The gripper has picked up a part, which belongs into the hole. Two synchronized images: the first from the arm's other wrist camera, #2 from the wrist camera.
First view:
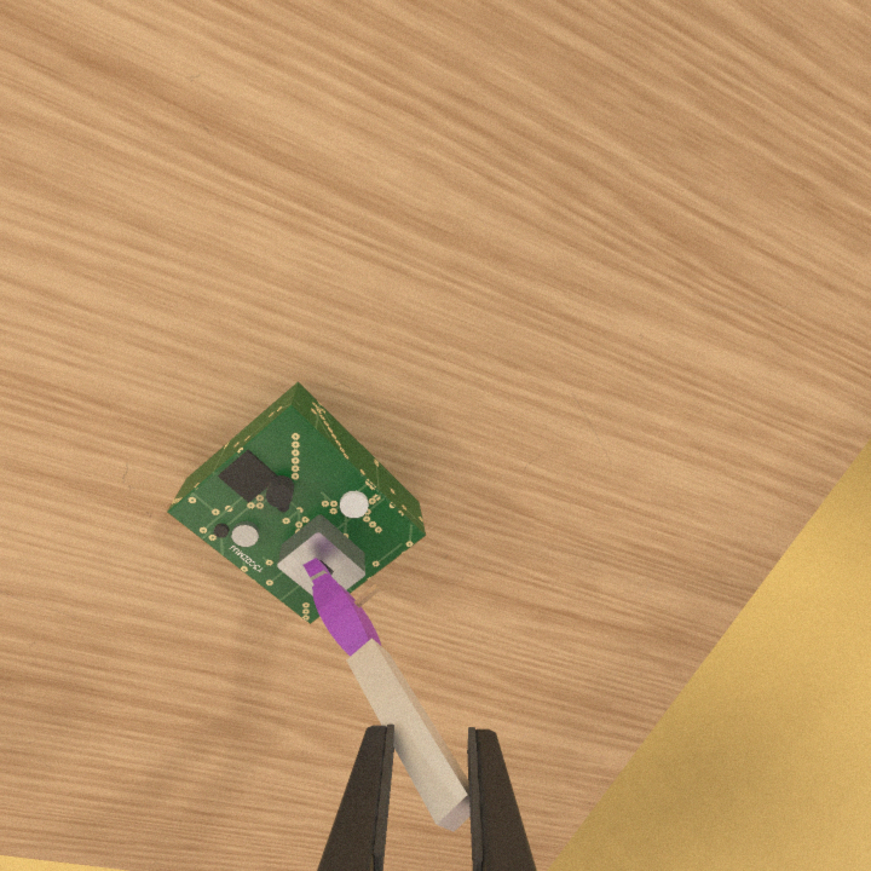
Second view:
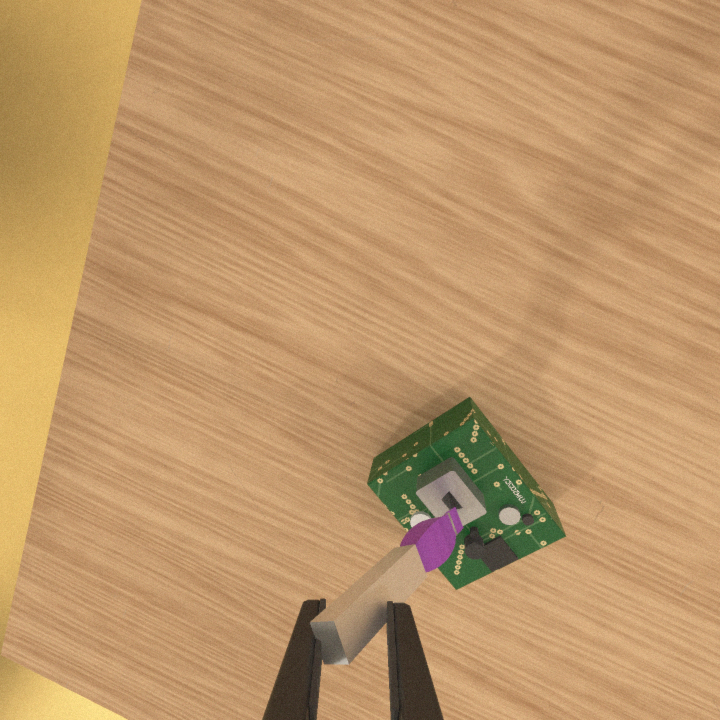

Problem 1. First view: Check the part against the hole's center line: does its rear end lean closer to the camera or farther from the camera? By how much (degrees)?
5 degrees farther

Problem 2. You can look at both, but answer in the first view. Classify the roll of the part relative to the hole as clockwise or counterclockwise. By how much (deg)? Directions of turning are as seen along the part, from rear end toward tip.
10 degrees clockwise

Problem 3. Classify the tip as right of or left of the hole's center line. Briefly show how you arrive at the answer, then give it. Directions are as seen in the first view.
Tip at [315, 566], hole at [321, 569]
Gap along the axis ≈ 3.0 mm
Pushed straight in, it lands at [315, 559]
Its miss has a component of 7.0 px left
Scale that way ≈ 3.81 px/mm
Offset = 7.0 / 3.81 = 1.8 mm
Final answer: left

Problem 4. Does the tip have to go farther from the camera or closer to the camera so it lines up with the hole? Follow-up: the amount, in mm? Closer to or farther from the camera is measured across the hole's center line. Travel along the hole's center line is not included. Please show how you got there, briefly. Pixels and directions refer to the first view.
The first view: tip at [315, 566], hole at [321, 569]
The second view: tip at [454, 517], hole at [450, 502]
Let g be the gap along the axis, d the offset away from the first view's camera, and s the offset to the right in the first view
s ≈ -1.8 mm
In the first view it looks -0.9 mm out along the axis: 0.6 g + 0.8 d + 0.01 s = -0.9
In the second view it looks 4.8 mm out along the axis: 0.56 g - 0.8 d - 0.21 s = 4.8
Solving: g = 3.1 mm, d = -3.4 mm
Final answer: 3.4 mm farther

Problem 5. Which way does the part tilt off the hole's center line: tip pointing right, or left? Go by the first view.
left

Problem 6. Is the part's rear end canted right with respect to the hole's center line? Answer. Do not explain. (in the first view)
yes
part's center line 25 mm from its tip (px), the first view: [356, 636]
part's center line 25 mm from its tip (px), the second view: [420, 552]
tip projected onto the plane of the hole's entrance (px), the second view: [454, 512]

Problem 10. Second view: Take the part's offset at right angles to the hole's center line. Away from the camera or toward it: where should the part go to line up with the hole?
Toward it

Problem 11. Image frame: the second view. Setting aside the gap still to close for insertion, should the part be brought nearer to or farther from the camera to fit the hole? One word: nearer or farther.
nearer
